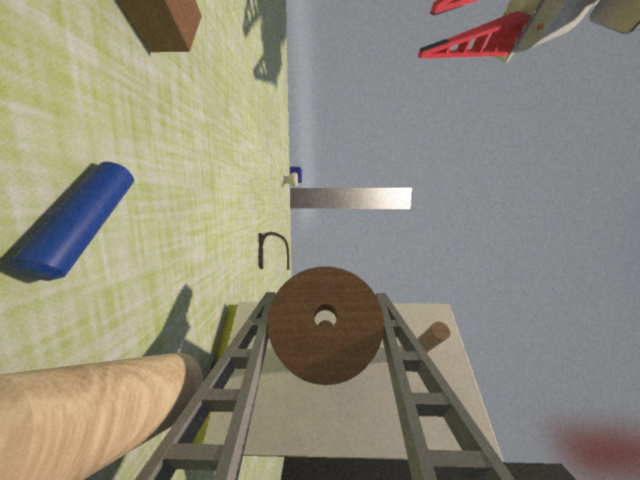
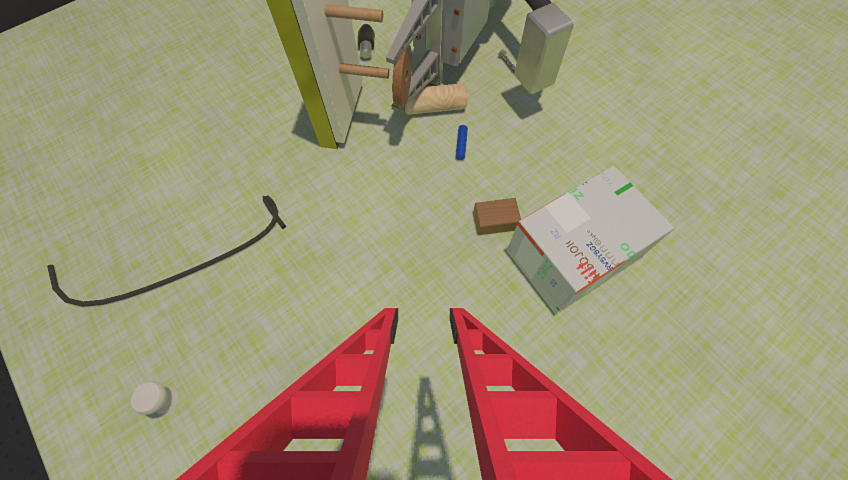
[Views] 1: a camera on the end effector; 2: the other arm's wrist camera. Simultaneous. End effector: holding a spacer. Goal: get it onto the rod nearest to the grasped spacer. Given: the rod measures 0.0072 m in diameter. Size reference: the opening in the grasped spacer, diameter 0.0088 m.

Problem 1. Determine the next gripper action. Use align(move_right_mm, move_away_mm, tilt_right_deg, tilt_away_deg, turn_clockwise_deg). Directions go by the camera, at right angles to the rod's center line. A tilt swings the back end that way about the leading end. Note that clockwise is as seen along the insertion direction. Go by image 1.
align(0.1, -0.5, 0, 0, 0)
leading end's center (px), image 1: x=325, y=321
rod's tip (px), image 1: x=325, y=328
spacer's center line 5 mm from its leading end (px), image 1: x=325, y=316
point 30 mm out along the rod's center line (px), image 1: x=326, y=297
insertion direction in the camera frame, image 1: [0.01, 0.62, 0.78]
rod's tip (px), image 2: x=388, y=73
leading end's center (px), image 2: x=398, y=75
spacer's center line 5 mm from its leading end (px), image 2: x=404, y=76
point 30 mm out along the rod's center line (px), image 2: x=429, y=78
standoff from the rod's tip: 7.3 mm
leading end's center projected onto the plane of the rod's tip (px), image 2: x=388, y=74
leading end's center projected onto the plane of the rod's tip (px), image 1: x=325, y=327
